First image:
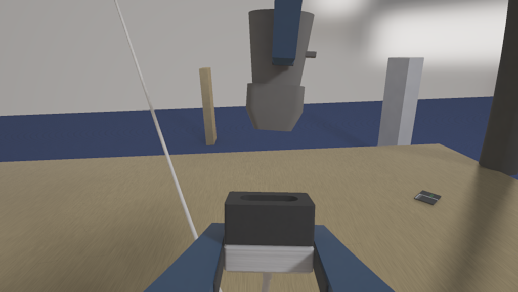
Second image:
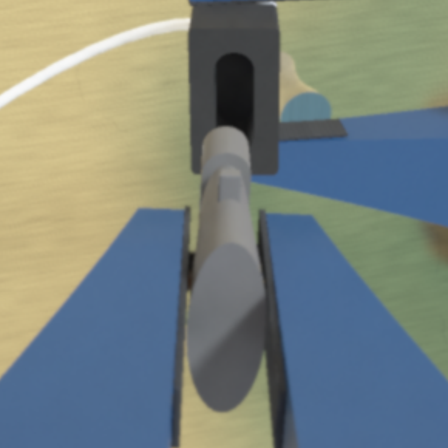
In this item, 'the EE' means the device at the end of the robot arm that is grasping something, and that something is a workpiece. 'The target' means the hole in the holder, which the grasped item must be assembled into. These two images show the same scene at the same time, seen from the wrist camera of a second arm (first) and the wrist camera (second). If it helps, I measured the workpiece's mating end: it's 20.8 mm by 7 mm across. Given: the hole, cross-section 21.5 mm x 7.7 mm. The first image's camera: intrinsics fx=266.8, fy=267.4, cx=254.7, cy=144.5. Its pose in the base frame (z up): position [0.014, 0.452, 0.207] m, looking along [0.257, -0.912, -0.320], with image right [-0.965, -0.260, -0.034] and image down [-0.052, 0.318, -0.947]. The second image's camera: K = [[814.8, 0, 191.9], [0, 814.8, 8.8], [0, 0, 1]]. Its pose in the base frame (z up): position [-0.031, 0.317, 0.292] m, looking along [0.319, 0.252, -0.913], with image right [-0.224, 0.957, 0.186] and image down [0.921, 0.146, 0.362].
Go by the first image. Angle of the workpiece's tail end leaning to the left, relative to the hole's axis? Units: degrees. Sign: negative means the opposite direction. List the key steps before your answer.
Tip at (272, 129)
20 mm back along its center line: (276, 74)
If it were straight, that would be at (273, 74)
The difference has a component of 3.0 px to the right
At about 2.79 px/mm, that's 3.0 / 2.79 = 1.1 mm
Its tail end leans asin(1.1 / 20) = 3° that way, so its tip points to the left
Final answer: -3
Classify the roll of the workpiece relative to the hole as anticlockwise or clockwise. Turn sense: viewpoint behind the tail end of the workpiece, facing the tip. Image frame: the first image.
clockwise
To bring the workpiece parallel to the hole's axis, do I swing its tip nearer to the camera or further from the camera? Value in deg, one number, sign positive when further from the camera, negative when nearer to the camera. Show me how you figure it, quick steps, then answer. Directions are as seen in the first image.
Tip at (272, 129)
20 mm back along its center line: (276, 74)
If it were straight, that would be at (273, 74)
The difference has a component of 0.3 px nearer to the camera
At about 0.5 px/mm, that's 0.3 / 0.5 = 0.6 mm
Its tail end leans asin(0.6 / 20) = 2° that way, so its tip points further from the camera
Final answer: -2
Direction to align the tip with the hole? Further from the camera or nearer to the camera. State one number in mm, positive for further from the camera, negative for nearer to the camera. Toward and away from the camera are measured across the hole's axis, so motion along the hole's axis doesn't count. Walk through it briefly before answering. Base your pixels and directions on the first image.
The first image: tip at (272, 129), hole at (268, 198)
The second image: tip at (222, 166), hole at (234, 104)
Let g be the gap along the axis, d the offset away from the first image's camera, and s the offset to the right in the first image
s ≈ 0.8 mm
In the first image it looks 24.5 mm out along the axis: 0.96 g + 0.28 d = 24.5
In the second image it looks -1.8 mm across the axis (right is positive): -1.0 d + 0.03 s = -1.8
Solving: g = 25.0 mm, d = 1.8 mm
Final answer: -1.8
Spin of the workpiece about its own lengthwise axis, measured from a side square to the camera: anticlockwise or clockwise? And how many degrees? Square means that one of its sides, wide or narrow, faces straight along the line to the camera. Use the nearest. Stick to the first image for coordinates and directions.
1 degree clockwise
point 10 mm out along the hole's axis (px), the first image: (269, 171)
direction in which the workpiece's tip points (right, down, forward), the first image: [-0.07, 0.99, 0.12]
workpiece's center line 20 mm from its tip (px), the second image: (224, 233)
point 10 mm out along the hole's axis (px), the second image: (233, 128)
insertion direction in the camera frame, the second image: [0.05, -0.33, 0.94]
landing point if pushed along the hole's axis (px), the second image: (224, 99)
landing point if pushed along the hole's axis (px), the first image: (271, 196)
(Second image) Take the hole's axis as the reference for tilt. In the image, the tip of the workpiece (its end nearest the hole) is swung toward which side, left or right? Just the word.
left
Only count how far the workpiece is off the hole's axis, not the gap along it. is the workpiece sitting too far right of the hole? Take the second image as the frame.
no
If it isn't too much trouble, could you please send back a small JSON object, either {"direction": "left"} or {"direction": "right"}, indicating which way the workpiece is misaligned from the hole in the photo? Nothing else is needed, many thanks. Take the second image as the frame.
{"direction": "left"}
